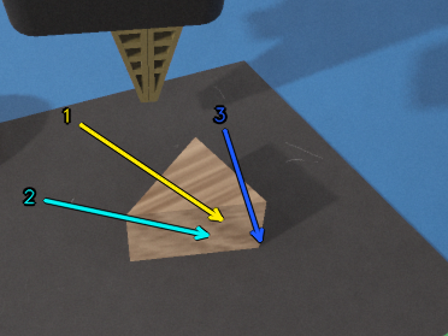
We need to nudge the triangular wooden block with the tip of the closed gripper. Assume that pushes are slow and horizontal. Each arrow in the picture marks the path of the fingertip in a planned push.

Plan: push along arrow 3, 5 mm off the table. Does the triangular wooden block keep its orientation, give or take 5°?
No.
